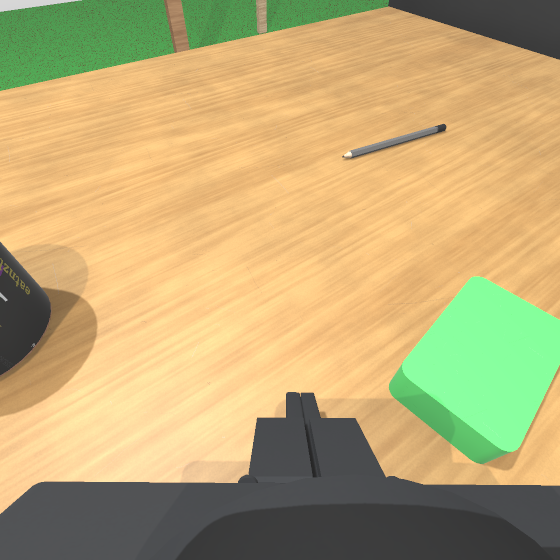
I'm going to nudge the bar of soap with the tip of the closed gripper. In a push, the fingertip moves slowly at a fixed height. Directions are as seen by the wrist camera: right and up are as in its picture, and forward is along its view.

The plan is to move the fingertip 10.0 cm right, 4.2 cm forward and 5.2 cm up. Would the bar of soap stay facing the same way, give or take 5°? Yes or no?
No

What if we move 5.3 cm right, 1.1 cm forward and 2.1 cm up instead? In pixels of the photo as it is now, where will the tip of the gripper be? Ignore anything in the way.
[406, 358]

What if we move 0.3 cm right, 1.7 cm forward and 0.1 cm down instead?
[304, 397]
